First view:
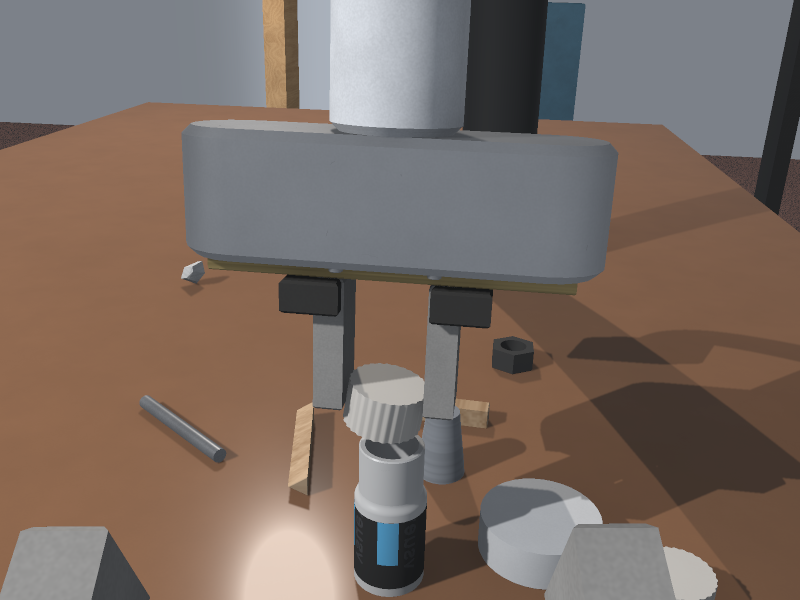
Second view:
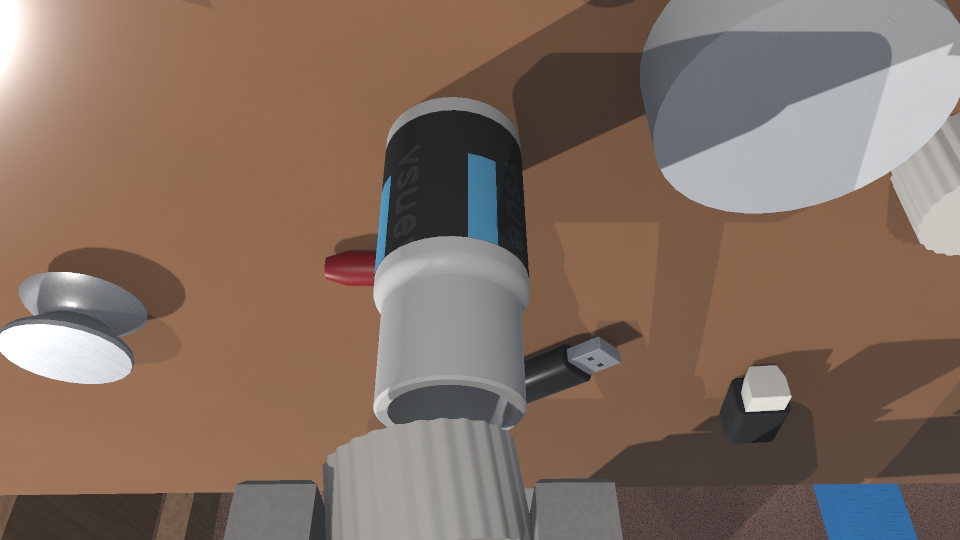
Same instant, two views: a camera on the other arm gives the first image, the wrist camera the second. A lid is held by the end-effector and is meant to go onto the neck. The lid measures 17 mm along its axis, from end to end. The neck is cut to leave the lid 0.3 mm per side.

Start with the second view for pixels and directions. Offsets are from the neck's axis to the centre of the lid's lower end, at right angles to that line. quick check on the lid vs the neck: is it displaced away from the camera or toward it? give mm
toward the camera, 2 mm

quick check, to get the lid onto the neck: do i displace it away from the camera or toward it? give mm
away from the camera, 2 mm

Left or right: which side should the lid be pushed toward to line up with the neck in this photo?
right

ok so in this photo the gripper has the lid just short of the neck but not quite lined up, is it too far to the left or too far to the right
too far to the left

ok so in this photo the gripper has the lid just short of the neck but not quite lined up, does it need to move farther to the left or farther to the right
farther to the right

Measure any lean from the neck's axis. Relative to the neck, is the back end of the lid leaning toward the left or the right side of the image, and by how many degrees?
Toward the right side, 8.9 degrees
